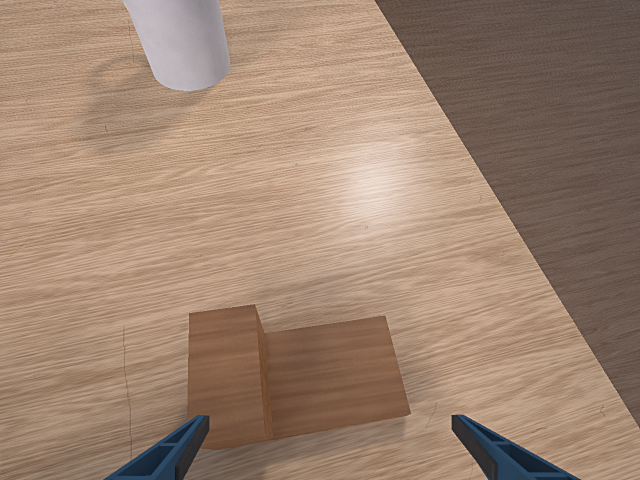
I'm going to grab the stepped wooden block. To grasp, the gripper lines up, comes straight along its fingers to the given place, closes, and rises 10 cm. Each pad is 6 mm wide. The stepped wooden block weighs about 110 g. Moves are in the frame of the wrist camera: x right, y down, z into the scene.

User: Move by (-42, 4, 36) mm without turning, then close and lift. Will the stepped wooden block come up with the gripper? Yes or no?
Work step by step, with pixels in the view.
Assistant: Open fingertips: (144, 392) and (338, 392)
Their height above the table: 52 mm
Way in: clear.
The fingers overlap it by 16 mm from their tips.
Width at the pads: 34 mm
Once gripped, the pads press on it about 10° from head-on.
Weight: about 110 g
Center of mass: (270, 378)
The pads can hold that.
Answer: Yes
